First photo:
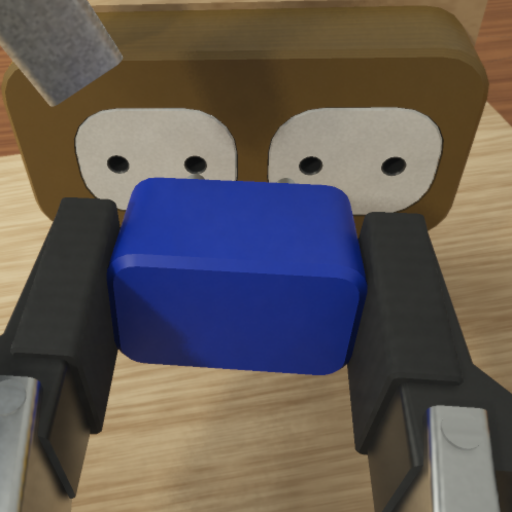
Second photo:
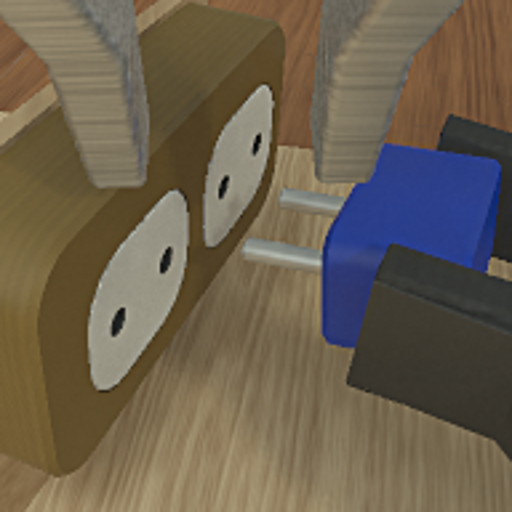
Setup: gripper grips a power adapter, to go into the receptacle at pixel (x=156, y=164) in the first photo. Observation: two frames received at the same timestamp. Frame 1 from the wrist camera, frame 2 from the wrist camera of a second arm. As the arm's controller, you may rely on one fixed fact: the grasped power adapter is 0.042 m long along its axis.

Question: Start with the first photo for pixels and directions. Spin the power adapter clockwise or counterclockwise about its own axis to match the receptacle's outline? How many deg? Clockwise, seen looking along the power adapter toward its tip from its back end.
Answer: Counterclockwise, 3°

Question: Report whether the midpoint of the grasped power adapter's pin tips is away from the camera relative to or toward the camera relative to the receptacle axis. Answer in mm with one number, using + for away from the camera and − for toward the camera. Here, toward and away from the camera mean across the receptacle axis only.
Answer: -10.1

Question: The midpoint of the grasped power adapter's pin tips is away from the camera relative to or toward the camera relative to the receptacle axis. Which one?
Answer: Toward

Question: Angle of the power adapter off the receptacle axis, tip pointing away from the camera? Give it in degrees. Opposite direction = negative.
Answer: 7

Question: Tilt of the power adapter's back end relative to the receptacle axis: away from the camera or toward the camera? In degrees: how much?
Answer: Toward, 7°

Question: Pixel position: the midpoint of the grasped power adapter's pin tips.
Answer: (240, 183)

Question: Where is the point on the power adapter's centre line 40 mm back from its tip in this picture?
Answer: (233, 316)

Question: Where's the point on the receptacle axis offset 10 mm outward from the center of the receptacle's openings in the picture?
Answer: (150, 191)

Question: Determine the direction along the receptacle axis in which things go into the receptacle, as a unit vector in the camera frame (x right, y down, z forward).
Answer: [0.09, -0.71, 0.70]

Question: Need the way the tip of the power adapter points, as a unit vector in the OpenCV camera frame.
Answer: [0.09, -0.62, 0.78]

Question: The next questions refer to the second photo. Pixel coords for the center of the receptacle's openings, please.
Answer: (143, 290)

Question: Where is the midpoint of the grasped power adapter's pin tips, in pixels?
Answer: (264, 221)

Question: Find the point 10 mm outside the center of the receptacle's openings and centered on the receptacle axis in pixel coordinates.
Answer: (192, 306)

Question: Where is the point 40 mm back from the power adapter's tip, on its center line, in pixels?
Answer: (473, 258)

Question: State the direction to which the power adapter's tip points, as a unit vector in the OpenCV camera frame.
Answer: [-0.93, -0.15, 0.34]

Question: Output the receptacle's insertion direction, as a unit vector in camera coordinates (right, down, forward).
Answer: [-0.93, -0.26, 0.28]

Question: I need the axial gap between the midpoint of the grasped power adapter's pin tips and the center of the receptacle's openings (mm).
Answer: 15.1 mm

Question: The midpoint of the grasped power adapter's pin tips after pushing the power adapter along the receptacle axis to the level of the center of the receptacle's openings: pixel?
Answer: (192, 200)

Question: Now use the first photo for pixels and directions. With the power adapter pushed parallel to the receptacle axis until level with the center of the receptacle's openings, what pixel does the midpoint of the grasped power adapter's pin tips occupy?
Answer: (242, 142)

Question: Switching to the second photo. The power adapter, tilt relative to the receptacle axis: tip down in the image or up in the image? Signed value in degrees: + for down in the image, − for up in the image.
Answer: 5

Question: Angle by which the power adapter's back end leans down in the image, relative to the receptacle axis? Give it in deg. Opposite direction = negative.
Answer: -5
